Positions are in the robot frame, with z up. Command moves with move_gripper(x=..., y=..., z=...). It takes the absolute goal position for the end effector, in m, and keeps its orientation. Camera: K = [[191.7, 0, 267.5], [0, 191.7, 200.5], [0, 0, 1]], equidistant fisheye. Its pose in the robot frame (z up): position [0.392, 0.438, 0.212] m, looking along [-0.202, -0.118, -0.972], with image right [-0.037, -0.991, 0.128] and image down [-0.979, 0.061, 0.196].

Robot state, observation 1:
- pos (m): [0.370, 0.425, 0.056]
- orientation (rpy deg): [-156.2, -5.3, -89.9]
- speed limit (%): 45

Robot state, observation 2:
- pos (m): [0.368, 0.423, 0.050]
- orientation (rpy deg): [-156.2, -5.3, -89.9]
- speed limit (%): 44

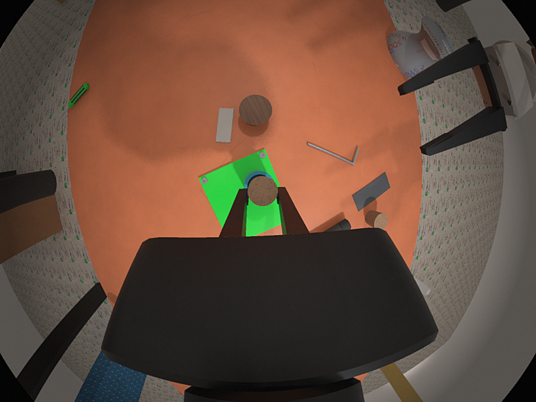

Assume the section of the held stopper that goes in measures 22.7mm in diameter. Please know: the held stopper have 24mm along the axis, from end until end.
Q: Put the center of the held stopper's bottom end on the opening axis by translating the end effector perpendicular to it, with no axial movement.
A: move_gripper(x=0.368, y=0.423, z=0.050)
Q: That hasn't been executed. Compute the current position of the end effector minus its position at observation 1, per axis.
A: [-0.002, -0.002, -0.006]
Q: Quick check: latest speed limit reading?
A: 44%
